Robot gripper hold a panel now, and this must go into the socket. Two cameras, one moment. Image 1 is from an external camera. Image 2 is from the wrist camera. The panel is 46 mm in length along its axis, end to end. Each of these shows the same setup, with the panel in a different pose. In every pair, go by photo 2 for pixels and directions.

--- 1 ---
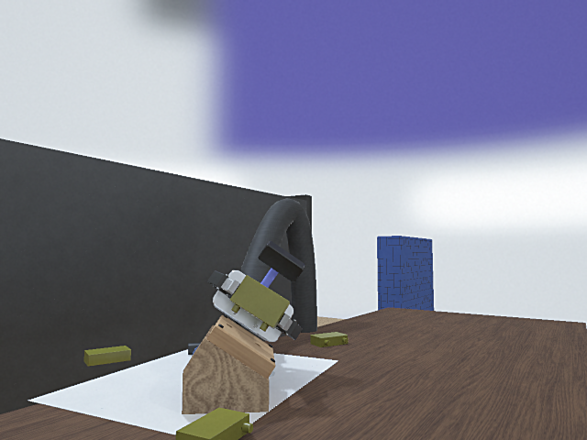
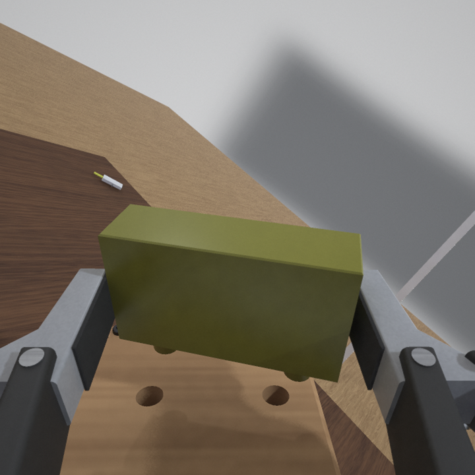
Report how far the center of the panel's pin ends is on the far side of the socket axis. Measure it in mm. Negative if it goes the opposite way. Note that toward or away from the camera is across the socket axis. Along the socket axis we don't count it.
-1.7
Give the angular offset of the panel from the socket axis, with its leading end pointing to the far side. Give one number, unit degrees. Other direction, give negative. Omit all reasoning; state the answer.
11
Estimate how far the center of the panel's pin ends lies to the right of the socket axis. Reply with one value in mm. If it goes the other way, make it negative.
5.6
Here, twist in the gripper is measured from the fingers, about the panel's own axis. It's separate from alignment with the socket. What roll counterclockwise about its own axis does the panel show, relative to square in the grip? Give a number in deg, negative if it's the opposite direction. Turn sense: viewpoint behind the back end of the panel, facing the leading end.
-14
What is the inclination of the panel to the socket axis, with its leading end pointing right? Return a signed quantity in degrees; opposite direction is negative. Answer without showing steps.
0

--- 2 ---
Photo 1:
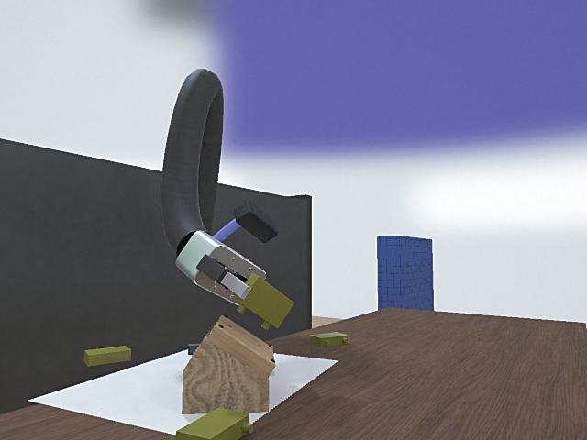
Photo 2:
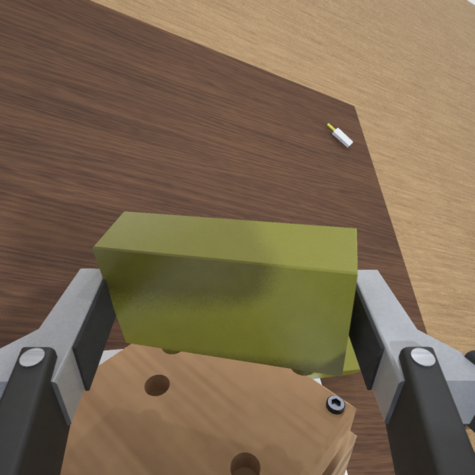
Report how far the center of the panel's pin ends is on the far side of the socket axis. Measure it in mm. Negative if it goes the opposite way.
8.4
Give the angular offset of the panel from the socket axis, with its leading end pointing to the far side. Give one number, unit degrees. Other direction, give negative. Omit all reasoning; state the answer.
3
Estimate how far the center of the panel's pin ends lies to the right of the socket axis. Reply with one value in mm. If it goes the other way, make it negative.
13.1
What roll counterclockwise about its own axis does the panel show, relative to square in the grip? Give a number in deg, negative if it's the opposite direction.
-14
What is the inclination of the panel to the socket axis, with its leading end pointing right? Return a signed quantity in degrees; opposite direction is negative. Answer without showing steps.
5

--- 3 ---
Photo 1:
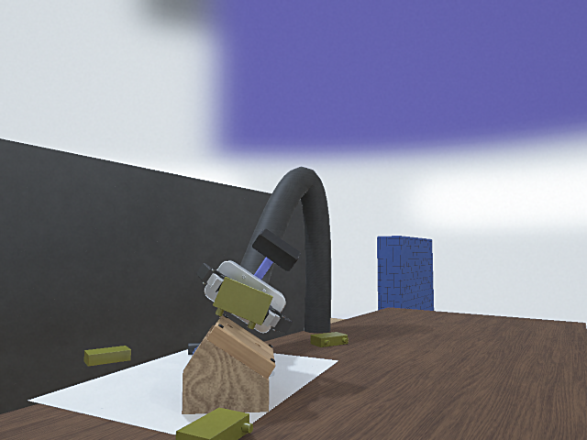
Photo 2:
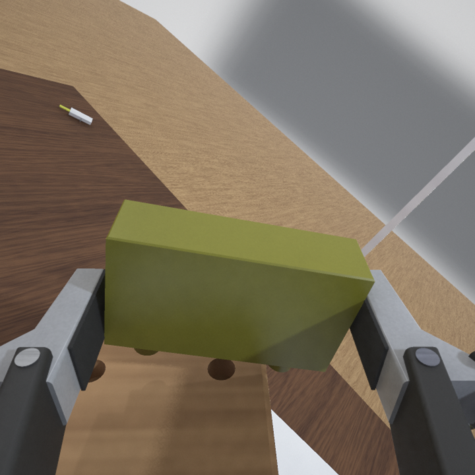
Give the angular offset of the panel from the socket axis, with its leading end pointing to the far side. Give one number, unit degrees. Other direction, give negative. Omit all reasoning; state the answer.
5
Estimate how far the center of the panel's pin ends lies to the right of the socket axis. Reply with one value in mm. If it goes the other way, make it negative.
18.6
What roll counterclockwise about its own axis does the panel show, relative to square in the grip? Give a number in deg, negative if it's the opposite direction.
0
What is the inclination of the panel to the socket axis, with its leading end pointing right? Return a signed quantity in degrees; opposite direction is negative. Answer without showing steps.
-10

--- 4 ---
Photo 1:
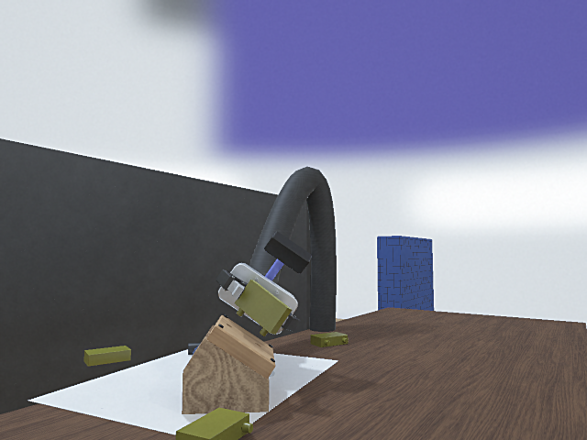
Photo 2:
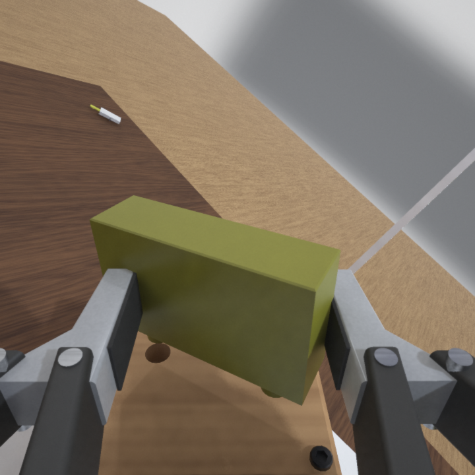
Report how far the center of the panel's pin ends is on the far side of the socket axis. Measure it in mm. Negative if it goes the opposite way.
-13.2
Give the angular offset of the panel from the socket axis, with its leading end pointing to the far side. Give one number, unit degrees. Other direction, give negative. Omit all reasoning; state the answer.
-2
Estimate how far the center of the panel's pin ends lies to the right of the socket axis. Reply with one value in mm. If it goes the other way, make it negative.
-1.0
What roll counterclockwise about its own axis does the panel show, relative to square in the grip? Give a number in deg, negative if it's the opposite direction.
-30
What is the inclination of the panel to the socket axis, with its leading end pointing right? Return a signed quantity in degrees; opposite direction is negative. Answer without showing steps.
1
